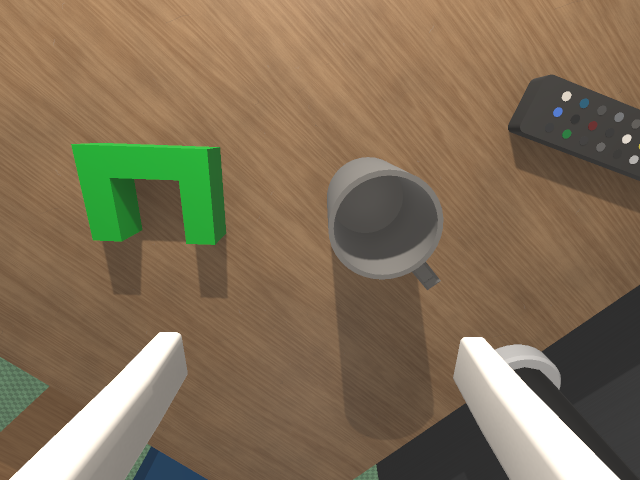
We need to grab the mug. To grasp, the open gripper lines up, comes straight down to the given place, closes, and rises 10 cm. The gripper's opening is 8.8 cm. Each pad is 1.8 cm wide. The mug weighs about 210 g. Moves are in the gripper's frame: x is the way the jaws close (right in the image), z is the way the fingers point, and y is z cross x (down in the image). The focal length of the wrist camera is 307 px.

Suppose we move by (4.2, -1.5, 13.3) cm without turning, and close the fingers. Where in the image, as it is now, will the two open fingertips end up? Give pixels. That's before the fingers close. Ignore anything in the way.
(319, 211) and (443, 213)

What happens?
It's held firmly, and lifts cleanly.

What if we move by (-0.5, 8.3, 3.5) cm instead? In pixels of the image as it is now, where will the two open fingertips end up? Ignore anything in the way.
(226, 437) and (394, 440)

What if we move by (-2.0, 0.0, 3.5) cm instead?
(173, 298) and (377, 301)
